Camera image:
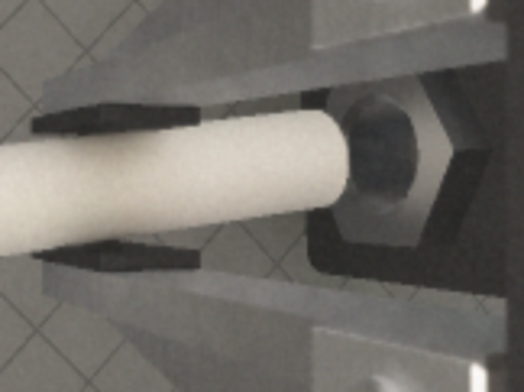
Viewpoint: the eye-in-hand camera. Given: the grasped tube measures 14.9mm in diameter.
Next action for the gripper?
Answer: Swing the grasped tube's rear end 4.3° toward the top of the picture, pivoting on its leading end. Shift the grasped tube 6.4 mm toward the viewer. Then guide it straight in.

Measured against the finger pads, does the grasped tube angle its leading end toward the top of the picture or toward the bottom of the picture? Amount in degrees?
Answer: up, 7.1°
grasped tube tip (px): [315, 158]
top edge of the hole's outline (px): [372, 102]
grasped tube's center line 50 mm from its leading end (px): [6, 199]
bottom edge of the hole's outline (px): [376, 206]
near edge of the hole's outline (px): [411, 152]
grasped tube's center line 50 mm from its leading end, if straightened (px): [4, 172]
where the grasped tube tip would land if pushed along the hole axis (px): [346, 156]
